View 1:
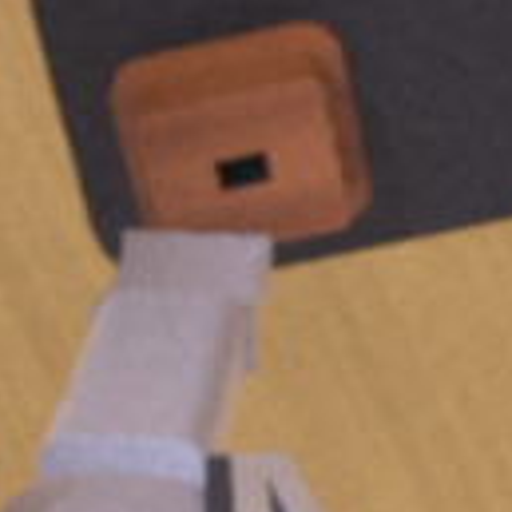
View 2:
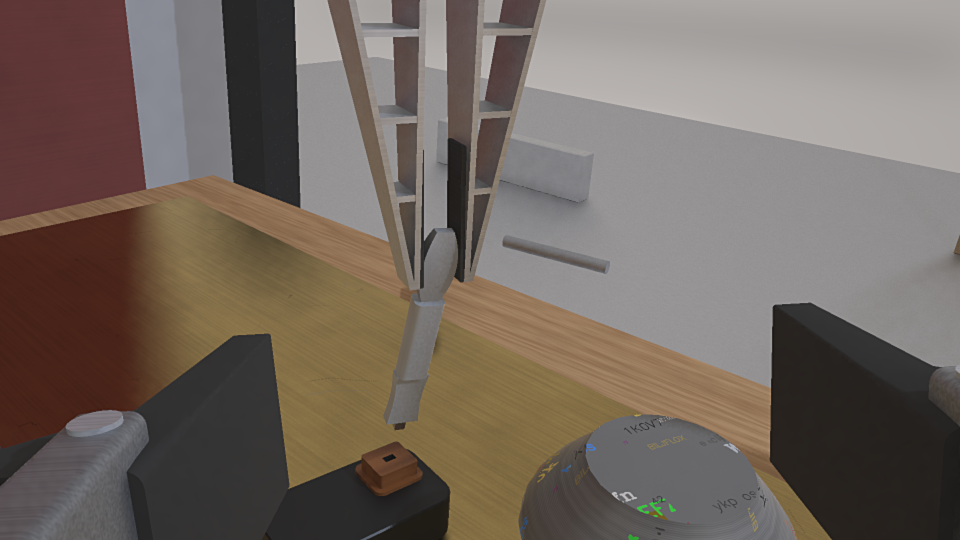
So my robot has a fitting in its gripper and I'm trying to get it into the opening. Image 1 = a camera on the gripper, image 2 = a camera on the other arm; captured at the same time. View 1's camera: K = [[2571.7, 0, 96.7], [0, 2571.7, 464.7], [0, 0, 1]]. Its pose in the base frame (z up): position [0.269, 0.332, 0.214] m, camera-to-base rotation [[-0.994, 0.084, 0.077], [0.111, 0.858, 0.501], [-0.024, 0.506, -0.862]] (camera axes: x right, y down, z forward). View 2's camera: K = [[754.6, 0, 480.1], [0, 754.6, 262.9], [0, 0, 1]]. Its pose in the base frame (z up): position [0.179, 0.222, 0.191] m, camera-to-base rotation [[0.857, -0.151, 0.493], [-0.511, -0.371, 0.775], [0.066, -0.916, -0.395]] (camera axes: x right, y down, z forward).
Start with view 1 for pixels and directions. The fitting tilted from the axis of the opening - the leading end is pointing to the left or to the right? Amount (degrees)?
5 degrees right
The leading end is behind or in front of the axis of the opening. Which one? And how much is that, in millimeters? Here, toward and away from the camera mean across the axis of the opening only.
1.2 mm behind
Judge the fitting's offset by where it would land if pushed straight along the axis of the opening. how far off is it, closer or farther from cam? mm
farther, 1.2 mm
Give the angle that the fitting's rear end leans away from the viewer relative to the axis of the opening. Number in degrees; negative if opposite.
-10
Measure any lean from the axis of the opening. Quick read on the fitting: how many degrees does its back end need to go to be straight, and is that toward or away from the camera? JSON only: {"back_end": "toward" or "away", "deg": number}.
{"back_end": "away", "deg": 10}
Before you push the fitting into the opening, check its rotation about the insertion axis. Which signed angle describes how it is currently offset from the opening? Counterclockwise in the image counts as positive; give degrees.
-14°
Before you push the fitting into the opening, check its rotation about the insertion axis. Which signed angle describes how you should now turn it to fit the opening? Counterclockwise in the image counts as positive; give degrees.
+14°
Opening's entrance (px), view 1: (243, 171)
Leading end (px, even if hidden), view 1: (201, 245)
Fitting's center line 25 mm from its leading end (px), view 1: (170, 342)
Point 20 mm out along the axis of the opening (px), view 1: (249, 282)
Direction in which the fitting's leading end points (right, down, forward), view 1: [0.12, -0.34, 0.93]
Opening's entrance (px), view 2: (389, 458)
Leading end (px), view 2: (398, 427)
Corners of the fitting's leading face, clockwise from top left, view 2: (393, 426), (401, 425), (403, 429), (394, 430)
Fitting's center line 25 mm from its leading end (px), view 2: (411, 372)
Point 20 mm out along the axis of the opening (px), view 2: (390, 409)
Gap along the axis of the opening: 10.9 mm
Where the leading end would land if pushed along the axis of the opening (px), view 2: (397, 453)
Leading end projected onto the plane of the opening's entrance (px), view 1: (199, 187)
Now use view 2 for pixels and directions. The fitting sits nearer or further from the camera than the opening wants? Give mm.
Further, 2.5 mm.
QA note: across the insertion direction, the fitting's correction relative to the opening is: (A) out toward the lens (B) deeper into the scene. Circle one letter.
A
